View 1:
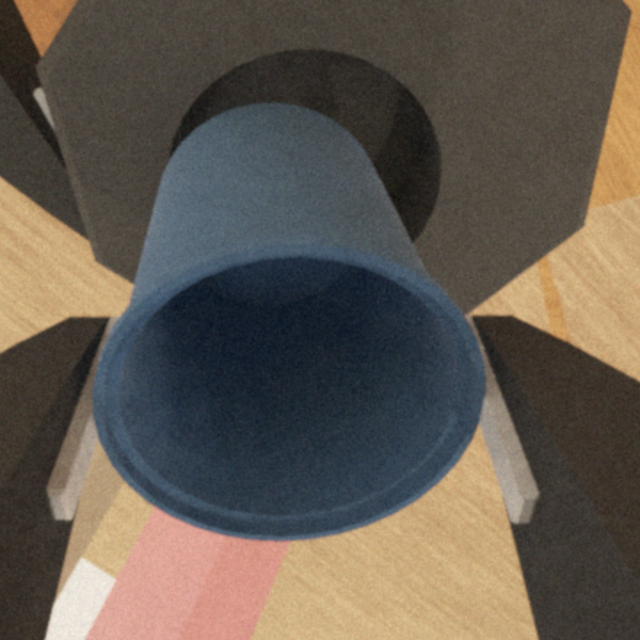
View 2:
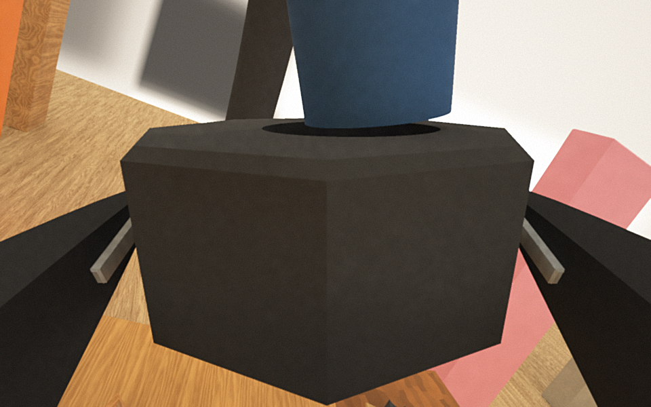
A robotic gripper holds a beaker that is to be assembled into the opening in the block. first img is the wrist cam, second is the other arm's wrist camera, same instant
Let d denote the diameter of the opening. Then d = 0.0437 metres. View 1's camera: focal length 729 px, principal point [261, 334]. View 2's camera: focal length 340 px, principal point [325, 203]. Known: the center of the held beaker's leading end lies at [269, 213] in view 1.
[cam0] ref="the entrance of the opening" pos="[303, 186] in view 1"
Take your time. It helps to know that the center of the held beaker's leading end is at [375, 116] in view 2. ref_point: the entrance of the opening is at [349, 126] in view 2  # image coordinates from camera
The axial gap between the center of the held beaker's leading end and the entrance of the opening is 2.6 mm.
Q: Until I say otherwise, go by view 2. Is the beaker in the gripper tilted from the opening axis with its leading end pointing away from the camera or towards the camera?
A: Away
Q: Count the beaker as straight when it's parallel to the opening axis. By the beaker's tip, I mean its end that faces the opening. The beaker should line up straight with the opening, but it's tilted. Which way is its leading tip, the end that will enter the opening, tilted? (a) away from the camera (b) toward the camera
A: a
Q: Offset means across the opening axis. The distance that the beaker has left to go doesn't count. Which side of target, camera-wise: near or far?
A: Far.
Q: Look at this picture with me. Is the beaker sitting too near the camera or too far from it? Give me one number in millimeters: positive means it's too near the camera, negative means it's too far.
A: -1.1 mm
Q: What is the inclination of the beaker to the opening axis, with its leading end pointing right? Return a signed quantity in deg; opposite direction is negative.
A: 5
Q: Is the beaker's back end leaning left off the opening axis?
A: Yes
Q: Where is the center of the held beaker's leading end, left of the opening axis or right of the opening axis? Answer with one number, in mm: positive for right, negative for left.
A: 6.4
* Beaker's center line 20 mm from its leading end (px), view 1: [275, 278]
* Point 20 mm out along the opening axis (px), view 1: [306, 258]
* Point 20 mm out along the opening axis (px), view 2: [351, 39]
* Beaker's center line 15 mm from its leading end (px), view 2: [372, 50]
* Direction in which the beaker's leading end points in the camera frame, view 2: [0.10, 0.93, 0.35]
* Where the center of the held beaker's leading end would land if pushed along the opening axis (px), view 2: [375, 126]
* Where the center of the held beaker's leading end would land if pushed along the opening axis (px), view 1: [269, 204]
